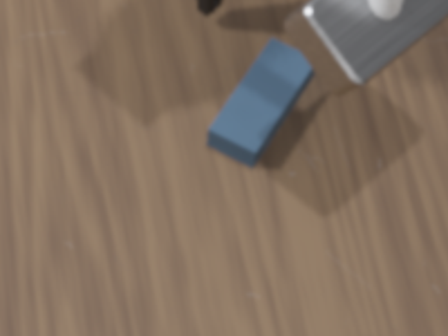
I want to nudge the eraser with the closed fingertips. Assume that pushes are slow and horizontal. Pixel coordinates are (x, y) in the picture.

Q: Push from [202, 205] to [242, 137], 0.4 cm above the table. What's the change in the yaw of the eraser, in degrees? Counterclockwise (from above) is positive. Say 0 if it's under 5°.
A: 0
